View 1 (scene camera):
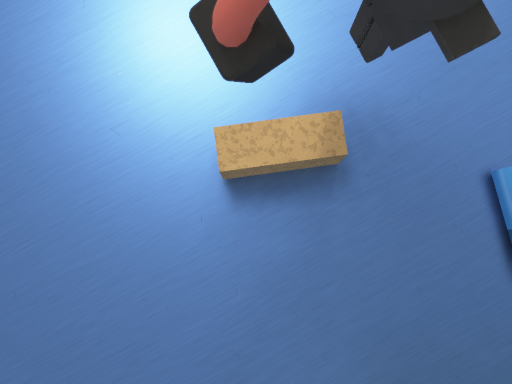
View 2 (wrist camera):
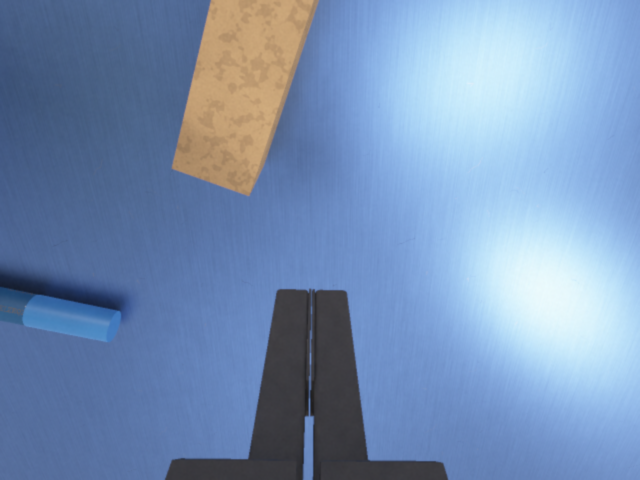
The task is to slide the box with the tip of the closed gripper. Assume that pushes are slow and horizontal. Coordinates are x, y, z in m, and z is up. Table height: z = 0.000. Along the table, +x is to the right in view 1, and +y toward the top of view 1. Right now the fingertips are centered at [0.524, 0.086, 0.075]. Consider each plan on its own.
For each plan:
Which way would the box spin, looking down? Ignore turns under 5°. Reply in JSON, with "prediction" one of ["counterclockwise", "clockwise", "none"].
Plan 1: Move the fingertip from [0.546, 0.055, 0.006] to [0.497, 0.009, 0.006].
{"prediction": "clockwise"}
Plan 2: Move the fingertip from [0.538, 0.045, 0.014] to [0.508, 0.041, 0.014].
{"prediction": "none"}
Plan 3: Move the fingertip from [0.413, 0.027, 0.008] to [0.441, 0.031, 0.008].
{"prediction": "none"}
